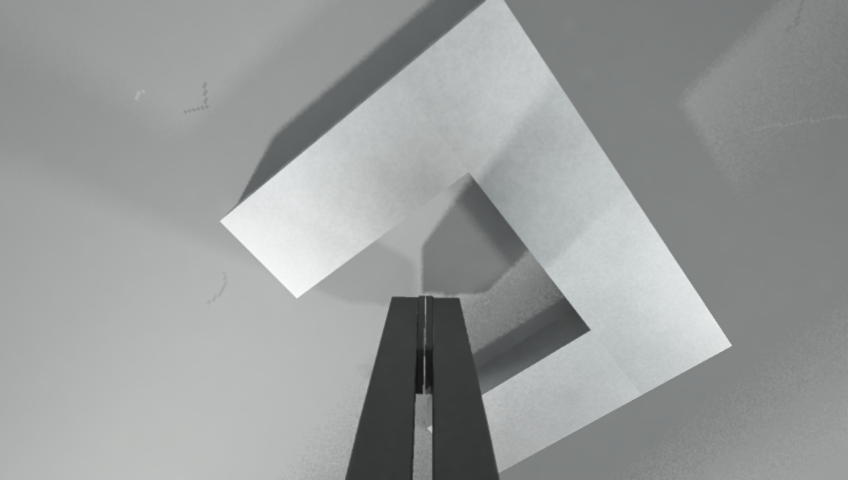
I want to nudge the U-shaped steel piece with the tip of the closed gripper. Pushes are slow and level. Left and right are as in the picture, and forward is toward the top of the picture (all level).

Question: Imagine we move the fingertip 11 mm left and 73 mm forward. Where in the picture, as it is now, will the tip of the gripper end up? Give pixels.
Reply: (373, 11)

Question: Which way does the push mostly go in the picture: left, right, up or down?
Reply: up

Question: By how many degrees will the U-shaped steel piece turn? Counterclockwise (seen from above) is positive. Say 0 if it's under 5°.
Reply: -34

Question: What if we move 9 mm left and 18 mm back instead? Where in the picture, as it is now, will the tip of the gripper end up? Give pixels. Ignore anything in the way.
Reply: (392, 372)

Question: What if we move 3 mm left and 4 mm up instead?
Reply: (411, 324)
